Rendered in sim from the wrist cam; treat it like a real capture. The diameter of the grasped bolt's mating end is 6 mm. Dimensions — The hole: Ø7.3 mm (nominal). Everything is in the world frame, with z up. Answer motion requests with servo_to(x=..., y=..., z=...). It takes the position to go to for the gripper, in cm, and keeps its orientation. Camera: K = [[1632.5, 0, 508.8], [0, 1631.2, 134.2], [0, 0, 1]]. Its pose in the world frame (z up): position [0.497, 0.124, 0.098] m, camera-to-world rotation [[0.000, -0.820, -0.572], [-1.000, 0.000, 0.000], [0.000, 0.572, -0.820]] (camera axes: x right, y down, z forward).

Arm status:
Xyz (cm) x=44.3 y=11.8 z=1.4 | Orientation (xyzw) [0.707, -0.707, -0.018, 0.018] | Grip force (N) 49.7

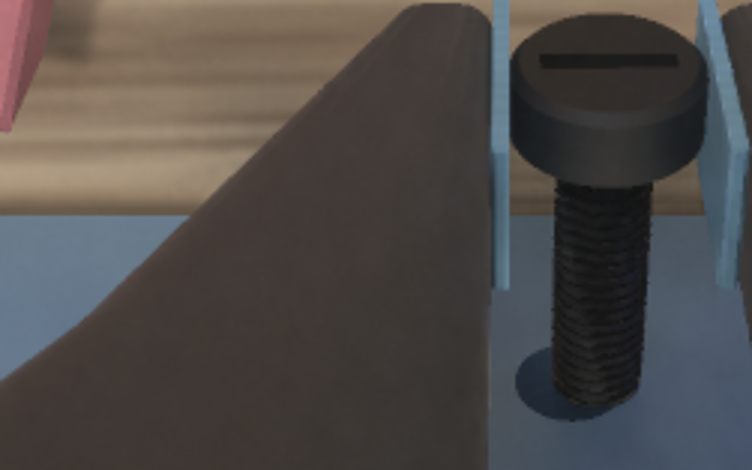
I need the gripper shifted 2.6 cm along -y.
servo_to(x=44.3, y=9.2, z=1.4)

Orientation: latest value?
[0.707, -0.707, -0.018, 0.018]

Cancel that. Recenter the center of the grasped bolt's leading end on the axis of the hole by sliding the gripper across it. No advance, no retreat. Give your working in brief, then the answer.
Now at x=44.3 y=11.8 z=1.4
Move by x=0.0 y=0.2 z=0.0
x: 44.3 + 0.0 = 44.3
y: 11.8 + 0.2 = 12.0
z: 1.4 + 0.0 = 1.4
Answer: servo_to(x=44.3, y=12.0, z=1.4)
